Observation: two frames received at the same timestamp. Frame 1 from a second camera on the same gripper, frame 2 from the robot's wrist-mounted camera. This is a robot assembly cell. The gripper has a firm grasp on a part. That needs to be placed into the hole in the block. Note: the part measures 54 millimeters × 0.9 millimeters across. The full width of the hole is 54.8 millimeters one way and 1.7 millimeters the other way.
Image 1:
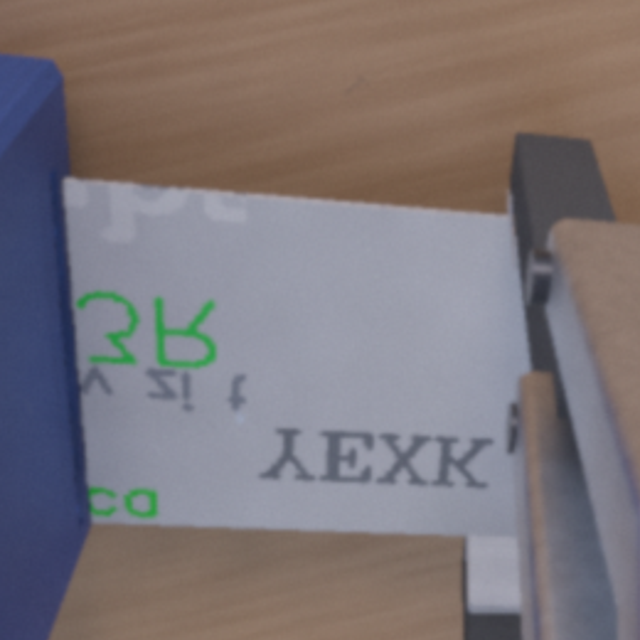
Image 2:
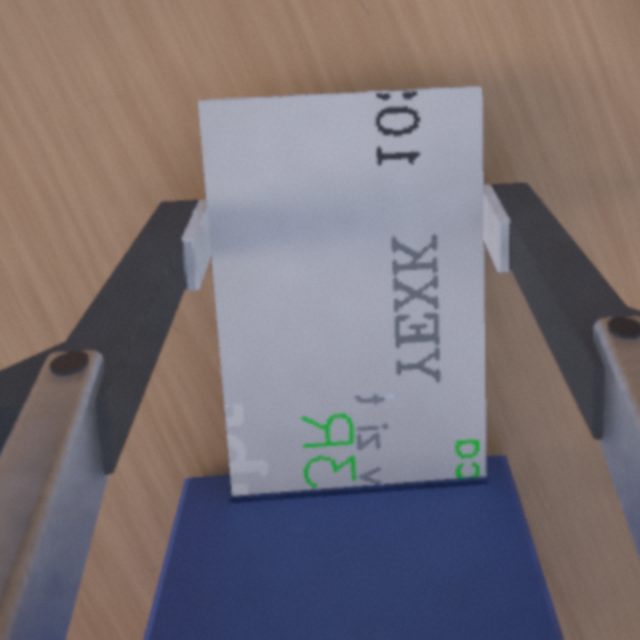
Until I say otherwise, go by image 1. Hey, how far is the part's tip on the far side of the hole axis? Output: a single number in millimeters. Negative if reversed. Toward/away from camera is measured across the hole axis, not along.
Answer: -0.1
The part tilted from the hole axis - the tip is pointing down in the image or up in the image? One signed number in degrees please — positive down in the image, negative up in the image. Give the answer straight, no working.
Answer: 0
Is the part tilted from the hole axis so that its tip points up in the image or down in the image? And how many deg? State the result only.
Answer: 0°
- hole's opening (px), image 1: (68, 362)
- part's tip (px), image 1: (78, 364)
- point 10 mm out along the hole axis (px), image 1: (147, 367)
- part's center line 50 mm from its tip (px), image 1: (455, 386)
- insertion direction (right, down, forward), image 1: [-0.98, -0.07, -0.19]
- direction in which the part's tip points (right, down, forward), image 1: [-0.98, -0.07, -0.18]
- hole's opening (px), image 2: (360, 488)
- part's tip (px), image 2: (360, 484)
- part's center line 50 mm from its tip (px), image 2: (349, 267)
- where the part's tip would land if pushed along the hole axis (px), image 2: (360, 489)
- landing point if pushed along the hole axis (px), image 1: (68, 363)
